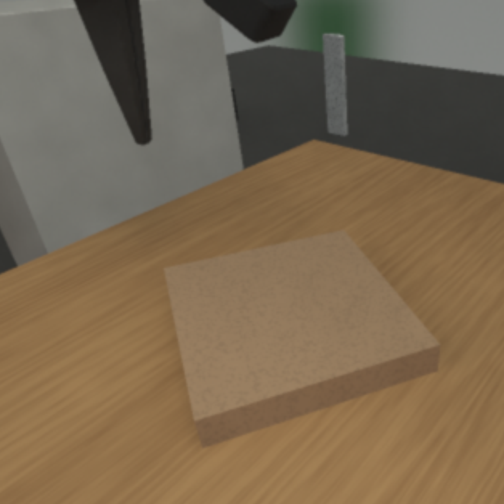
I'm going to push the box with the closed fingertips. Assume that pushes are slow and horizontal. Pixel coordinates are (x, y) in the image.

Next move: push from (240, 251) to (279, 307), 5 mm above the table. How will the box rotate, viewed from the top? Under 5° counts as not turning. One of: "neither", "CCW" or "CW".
neither
